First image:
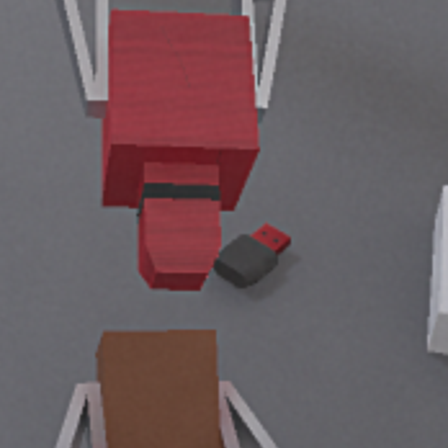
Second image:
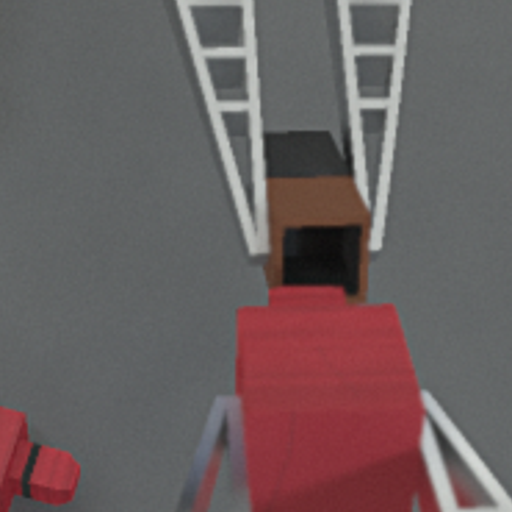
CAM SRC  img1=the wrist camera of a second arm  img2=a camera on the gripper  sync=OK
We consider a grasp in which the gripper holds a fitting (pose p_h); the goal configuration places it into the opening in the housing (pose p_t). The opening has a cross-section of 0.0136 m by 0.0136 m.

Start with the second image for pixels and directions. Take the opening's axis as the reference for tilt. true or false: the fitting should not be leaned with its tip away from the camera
false

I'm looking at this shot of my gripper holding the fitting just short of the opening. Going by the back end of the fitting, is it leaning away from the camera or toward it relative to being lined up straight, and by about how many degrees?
Away from the camera, 5°

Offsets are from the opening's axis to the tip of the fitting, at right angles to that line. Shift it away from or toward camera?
Toward

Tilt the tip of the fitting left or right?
Left

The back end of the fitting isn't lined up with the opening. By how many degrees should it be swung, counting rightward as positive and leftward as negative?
+4°

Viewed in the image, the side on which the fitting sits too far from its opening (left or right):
Left

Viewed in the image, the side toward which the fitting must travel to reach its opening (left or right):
Right

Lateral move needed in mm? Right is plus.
5.5 mm
